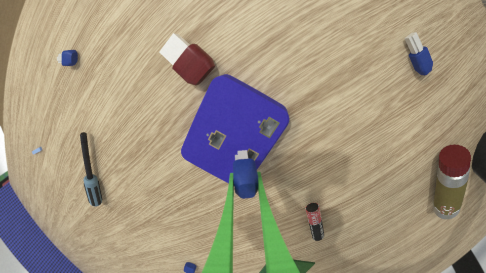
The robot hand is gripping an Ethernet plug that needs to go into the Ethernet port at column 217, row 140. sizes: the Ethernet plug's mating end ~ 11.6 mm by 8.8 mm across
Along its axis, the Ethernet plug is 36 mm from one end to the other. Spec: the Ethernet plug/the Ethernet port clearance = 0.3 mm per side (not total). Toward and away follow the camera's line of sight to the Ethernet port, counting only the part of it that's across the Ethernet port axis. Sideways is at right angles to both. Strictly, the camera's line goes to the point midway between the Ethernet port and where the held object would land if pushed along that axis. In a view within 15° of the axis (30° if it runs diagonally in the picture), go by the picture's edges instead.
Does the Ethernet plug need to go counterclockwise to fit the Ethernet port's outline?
No

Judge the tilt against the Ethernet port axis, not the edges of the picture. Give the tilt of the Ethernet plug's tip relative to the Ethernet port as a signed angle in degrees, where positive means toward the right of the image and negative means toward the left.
-14°

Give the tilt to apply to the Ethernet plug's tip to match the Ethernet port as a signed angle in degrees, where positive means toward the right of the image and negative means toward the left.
+14°

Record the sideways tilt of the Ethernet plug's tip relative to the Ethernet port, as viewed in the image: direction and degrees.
Left, 14°

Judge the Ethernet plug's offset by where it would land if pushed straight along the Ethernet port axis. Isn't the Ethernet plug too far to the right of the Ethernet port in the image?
Yes
